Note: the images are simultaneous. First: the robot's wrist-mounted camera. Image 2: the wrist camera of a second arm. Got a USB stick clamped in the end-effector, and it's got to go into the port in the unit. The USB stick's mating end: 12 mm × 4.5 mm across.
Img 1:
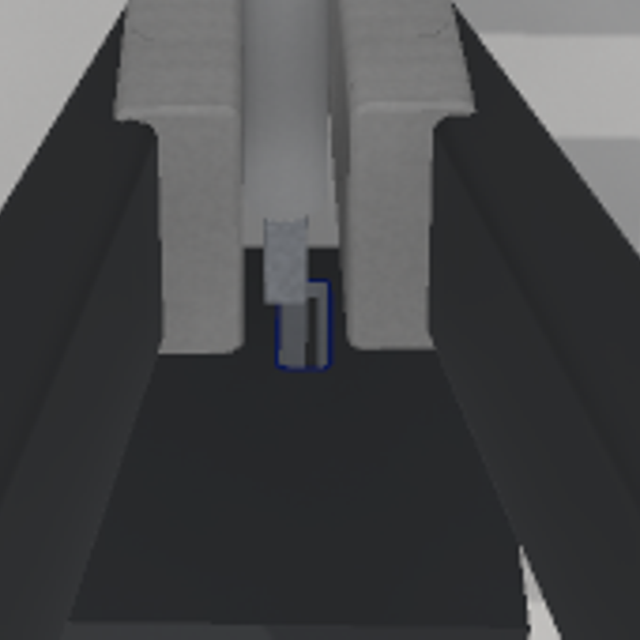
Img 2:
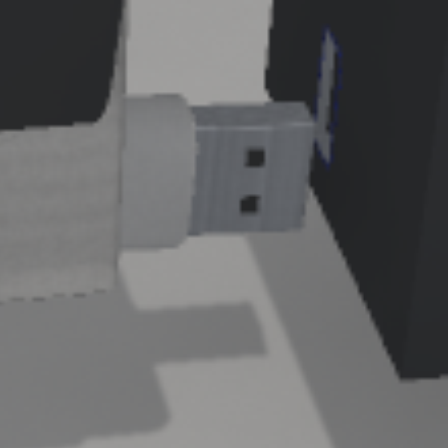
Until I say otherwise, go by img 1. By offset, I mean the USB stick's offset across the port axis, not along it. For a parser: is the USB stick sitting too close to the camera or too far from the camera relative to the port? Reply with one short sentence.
It is too far from the camera.
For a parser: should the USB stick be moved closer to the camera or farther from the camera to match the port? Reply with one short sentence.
It should be moved closer to the camera.
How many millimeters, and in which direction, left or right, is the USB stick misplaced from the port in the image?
2.1 mm, left
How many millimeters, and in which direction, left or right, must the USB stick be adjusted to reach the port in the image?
2.1 mm, right
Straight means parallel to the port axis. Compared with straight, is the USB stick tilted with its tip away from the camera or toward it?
It's tilted with its tip away from the camera.
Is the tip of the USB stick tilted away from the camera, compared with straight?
Yes
